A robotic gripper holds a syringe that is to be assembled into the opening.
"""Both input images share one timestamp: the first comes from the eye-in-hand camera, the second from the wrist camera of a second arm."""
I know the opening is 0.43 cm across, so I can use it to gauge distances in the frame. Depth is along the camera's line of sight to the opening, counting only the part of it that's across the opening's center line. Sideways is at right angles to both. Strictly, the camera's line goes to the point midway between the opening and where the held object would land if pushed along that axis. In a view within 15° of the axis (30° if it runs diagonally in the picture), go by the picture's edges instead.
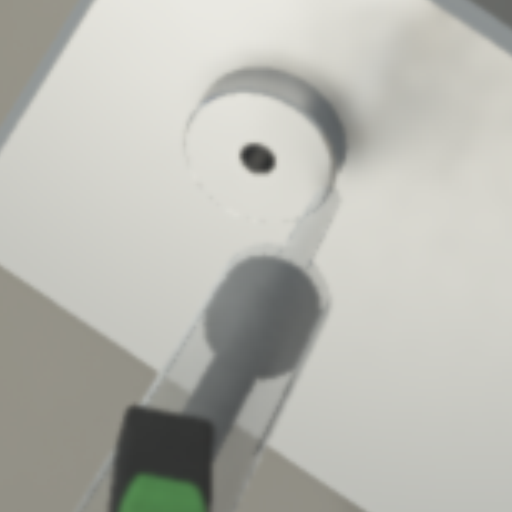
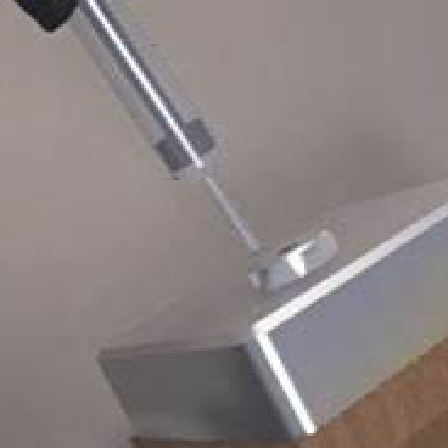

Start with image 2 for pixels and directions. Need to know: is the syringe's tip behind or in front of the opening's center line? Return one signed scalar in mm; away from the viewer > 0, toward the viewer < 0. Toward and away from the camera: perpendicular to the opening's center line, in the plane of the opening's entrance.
7.0

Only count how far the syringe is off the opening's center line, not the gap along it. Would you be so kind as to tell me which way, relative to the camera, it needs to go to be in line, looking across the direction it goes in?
Toward the camera

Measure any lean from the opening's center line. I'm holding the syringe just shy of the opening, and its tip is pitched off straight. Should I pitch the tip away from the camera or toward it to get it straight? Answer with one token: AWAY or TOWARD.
TOWARD

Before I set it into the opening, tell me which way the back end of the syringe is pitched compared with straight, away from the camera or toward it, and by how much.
Toward the camera by 6.6°

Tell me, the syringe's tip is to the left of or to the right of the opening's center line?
Left

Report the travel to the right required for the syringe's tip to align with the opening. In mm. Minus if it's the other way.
5.6

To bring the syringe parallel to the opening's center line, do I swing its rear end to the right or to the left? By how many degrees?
6.0 deg right

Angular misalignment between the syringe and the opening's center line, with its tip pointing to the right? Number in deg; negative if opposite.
6.0

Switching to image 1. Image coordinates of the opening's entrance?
(257, 159)

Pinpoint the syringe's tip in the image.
(328, 197)

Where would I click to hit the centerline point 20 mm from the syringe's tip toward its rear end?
(280, 285)

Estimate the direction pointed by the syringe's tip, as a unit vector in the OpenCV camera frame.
[0.27, -0.31, 0.91]

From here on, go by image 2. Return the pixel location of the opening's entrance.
(287, 248)

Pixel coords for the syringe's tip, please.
(257, 252)

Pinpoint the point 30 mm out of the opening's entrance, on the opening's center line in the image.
(218, 114)

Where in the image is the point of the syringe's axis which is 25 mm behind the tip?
(189, 151)

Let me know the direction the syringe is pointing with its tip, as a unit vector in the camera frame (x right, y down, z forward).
[0.51, 0.83, 0.23]

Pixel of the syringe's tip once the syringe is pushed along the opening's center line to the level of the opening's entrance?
(260, 257)

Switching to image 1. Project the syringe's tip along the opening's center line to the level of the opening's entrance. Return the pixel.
(331, 191)

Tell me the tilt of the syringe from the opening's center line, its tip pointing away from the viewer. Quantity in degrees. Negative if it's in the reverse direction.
8.7
